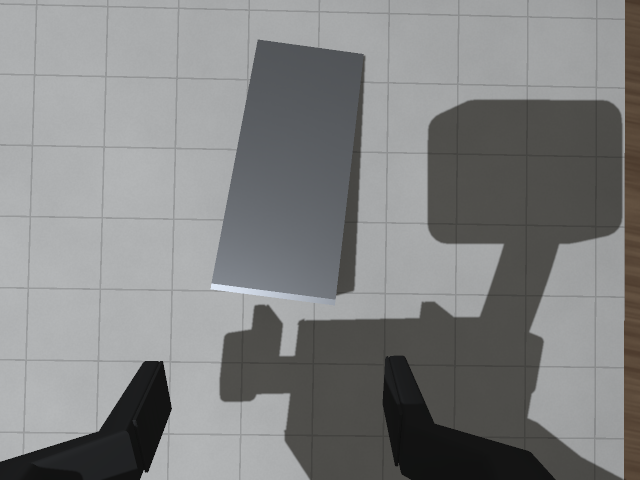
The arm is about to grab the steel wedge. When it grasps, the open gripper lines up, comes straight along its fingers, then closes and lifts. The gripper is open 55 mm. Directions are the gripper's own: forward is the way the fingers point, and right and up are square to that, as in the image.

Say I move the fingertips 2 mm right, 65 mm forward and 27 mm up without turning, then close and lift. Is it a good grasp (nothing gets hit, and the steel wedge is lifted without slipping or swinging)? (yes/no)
yes

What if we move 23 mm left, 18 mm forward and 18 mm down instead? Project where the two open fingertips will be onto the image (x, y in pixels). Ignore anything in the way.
[118, 391] and [298, 387]

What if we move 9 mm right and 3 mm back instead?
[202, 395] and [423, 390]

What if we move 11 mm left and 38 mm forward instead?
[166, 306] and [333, 303]

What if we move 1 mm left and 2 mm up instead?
[162, 380] and [379, 375]
